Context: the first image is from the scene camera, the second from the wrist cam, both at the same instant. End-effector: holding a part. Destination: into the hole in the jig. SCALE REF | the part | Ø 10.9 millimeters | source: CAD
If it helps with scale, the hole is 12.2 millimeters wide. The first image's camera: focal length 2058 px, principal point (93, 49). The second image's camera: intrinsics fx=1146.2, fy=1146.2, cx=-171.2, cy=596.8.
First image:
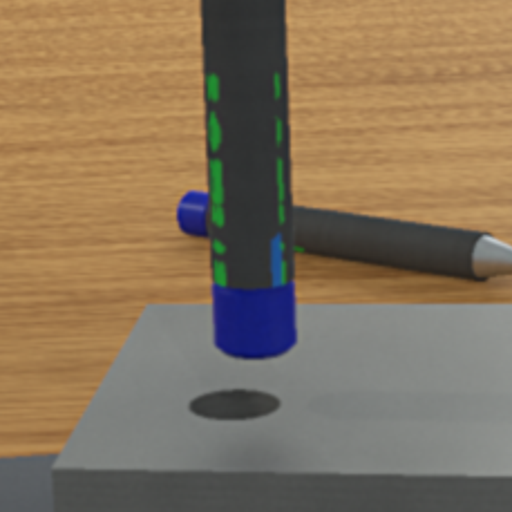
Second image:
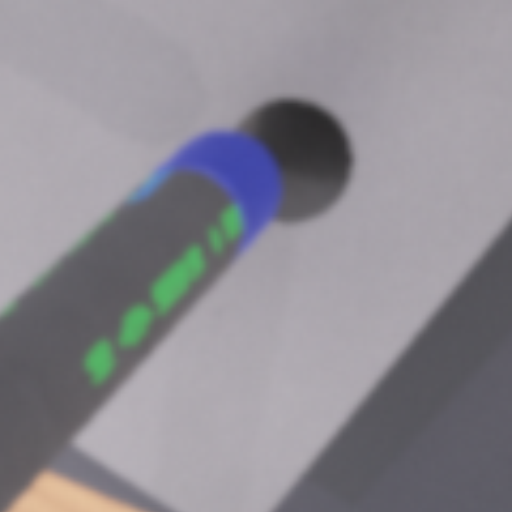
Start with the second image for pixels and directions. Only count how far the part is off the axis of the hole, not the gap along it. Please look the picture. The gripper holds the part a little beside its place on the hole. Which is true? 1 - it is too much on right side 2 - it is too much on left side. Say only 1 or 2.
2
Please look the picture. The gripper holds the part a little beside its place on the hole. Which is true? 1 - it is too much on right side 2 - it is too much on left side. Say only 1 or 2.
2
